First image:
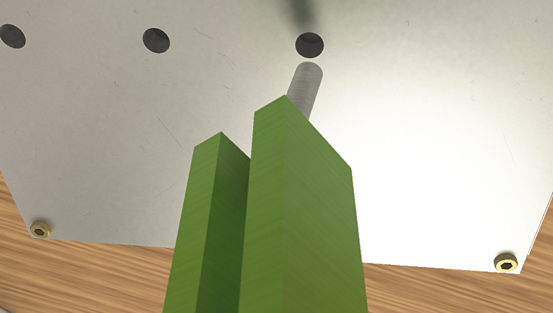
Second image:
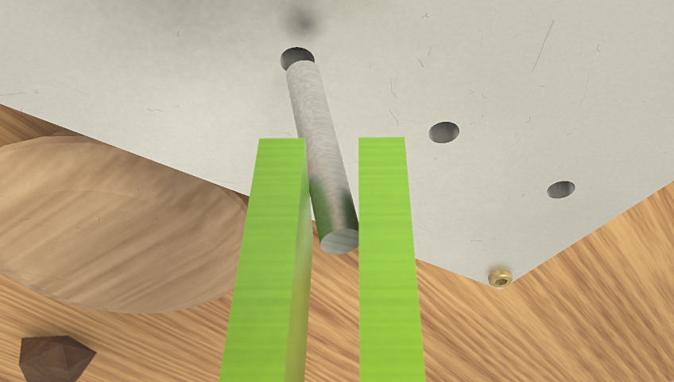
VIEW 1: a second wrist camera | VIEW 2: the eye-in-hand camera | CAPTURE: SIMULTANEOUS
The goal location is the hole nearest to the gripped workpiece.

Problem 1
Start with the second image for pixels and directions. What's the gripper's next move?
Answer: Swing the gripped workpiece's rear end 9 degrees left, pivoting on its tip. Shift the gripped workpiece 1.0 mm left and 2.8 mm to the far side. Then guide it straight in.
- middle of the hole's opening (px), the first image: (309, 45)
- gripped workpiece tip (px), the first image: (309, 73)
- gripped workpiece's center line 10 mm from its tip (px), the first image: (298, 102)
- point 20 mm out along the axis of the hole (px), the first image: (301, 96)
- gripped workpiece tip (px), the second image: (302, 74)
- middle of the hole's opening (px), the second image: (297, 61)
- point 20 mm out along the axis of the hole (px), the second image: (294, 142)
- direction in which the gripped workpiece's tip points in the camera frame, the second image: [-0.18, -0.76, 0.63]
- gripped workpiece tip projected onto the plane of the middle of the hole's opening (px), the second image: (303, 48)
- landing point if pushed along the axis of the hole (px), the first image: (311, 57)
